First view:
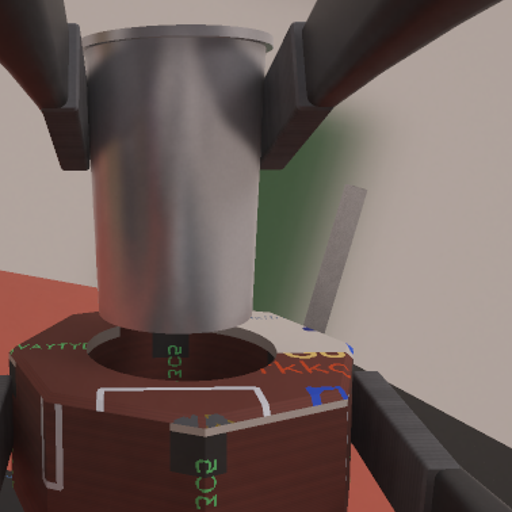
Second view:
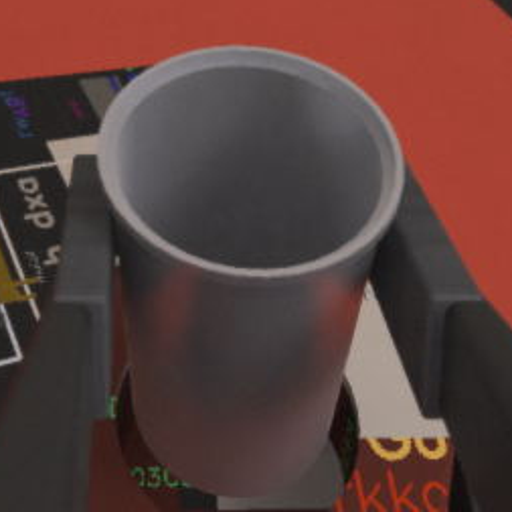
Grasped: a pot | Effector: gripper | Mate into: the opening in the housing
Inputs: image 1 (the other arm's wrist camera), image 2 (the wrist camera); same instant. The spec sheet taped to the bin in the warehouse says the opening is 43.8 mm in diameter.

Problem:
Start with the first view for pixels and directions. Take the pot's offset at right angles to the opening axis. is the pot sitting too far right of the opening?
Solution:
no

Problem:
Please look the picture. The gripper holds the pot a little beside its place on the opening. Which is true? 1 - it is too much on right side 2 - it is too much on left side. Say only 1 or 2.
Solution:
2

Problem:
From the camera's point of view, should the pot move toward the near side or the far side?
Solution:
Toward the far side.

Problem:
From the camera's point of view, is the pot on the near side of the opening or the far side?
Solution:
The near side.
